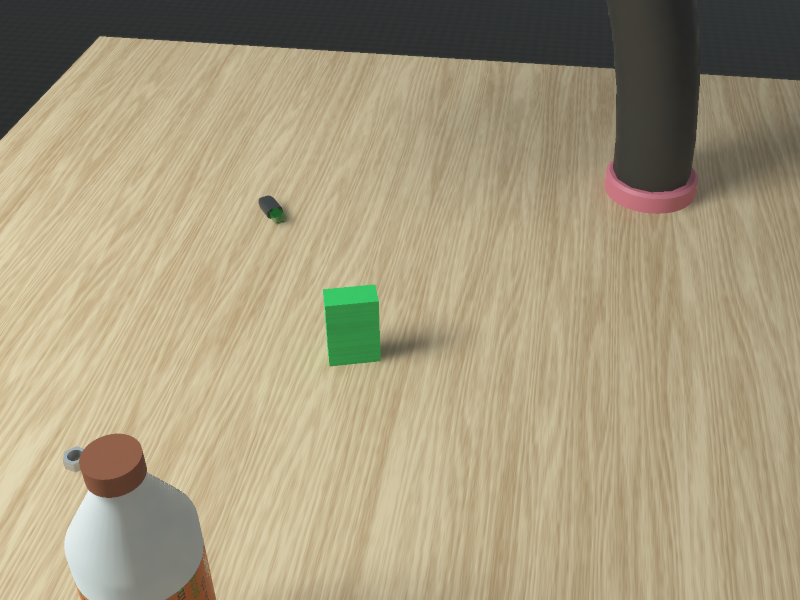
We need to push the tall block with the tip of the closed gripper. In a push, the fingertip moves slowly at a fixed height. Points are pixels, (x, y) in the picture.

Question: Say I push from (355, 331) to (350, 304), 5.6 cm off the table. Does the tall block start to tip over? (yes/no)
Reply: yes

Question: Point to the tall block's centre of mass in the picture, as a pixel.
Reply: (352, 325)
